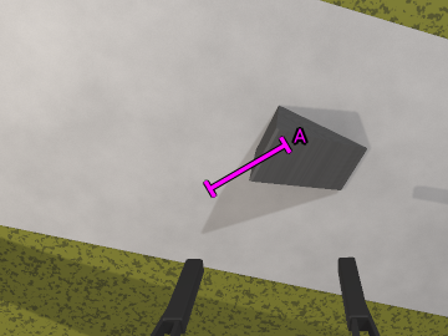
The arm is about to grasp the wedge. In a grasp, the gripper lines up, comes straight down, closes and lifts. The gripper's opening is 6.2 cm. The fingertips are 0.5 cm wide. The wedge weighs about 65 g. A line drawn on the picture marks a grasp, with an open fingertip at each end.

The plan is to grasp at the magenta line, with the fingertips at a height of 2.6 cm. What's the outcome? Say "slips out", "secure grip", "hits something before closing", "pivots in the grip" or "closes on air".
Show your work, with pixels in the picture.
Open fingertips: [209, 188] and [285, 145]
Way in: a finger hits the wedge at [283, 149].
Answer: hits something before closing
